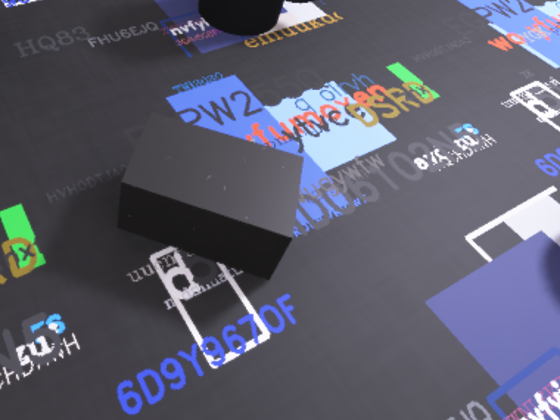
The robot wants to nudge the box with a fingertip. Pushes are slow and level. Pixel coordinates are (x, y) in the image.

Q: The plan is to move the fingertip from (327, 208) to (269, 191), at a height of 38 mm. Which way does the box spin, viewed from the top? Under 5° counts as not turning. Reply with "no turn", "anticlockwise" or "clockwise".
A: no turn

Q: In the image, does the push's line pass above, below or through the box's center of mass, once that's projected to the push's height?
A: Through it

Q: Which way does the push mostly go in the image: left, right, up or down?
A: left
